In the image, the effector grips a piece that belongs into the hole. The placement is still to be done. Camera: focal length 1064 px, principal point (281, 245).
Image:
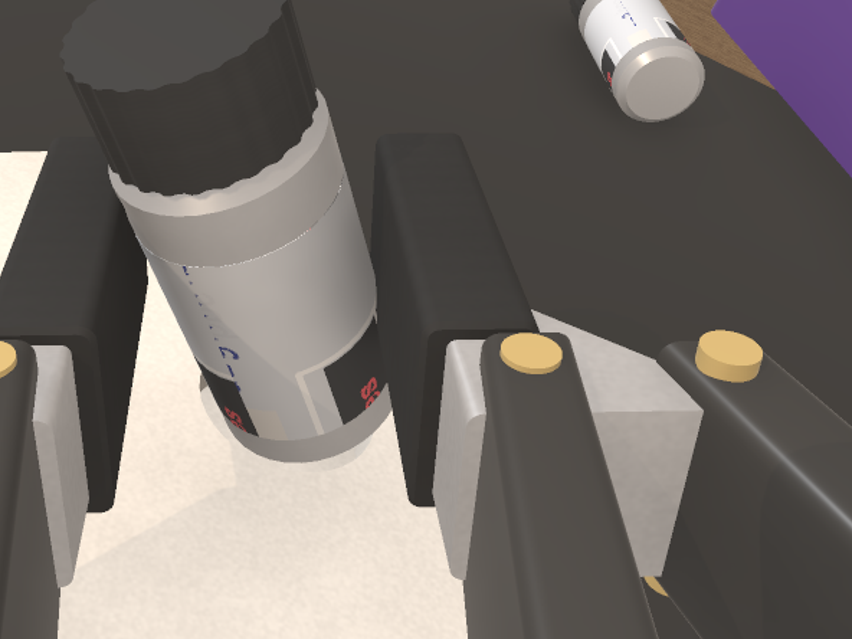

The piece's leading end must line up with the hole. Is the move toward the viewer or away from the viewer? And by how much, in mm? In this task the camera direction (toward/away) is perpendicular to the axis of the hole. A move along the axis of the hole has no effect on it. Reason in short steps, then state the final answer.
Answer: Bottom at (314, 395), hole at (288, 399)
Gap along the axis ≈ 11.3 mm
Pushed straight in, it lands at (289, 452)
Its miss has a component of 48.7 px toward the viewer
Scale that way ≈ 5.26 px/mm
Offset = 48.7 / 5.26 = 9.3 mm
So: away, 9.3 mm

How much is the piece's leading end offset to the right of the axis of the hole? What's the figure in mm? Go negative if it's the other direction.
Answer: +2.9

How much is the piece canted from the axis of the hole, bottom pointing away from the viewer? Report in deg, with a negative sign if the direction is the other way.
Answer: +16

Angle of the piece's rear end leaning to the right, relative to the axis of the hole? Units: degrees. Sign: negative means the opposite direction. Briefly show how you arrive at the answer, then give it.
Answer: Bottom at (314, 395)
50 mm back along its center line: (193, 74)
If it were straight, that would be at (464, 52)
The difference has a component of 235.4 px to the left
At about 10.3 px/mm, that's 235.4 / 10.3 = 22.9 mm
Its rear end leans asin(22.9 / 50) = 27° that way, so its bottom points to the right
So: -27

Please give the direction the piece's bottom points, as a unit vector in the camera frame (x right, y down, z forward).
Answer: [0.25, 0.70, 0.67]
